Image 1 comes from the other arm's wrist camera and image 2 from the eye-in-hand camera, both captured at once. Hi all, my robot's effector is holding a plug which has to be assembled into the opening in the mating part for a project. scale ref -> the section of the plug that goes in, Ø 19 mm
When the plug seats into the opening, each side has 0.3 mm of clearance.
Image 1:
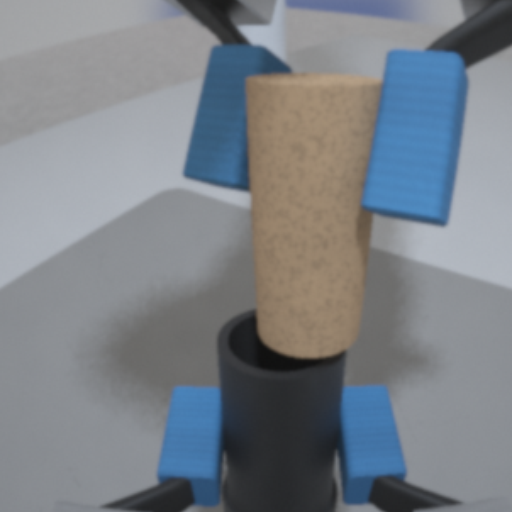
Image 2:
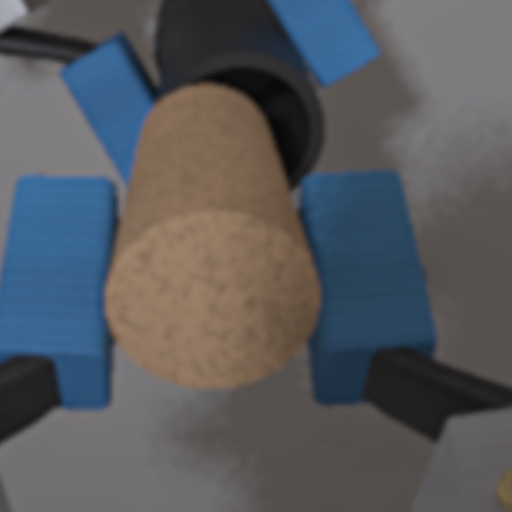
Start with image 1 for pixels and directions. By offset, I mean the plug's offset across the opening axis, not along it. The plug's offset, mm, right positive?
4.6 mm
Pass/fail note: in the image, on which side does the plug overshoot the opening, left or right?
Right
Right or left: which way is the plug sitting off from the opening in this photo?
right
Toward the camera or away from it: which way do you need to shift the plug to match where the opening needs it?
Away
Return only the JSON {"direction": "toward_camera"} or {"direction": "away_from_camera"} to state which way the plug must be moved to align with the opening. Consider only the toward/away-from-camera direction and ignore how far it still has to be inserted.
{"direction": "away_from_camera"}
